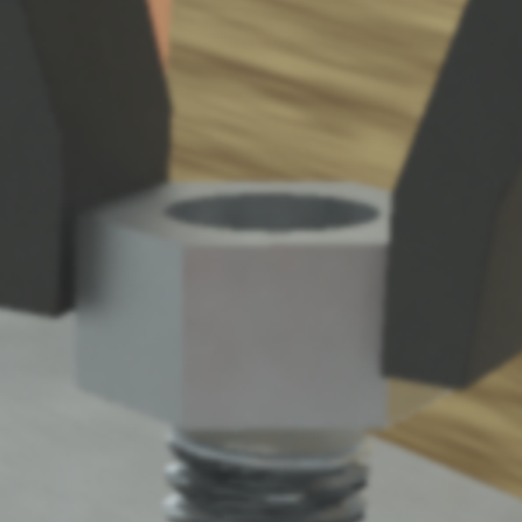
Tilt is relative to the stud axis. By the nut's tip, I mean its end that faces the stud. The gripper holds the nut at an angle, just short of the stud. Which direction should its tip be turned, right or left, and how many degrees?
Left, 3.6 degrees
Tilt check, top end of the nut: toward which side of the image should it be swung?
Right
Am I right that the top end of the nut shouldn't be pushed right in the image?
No
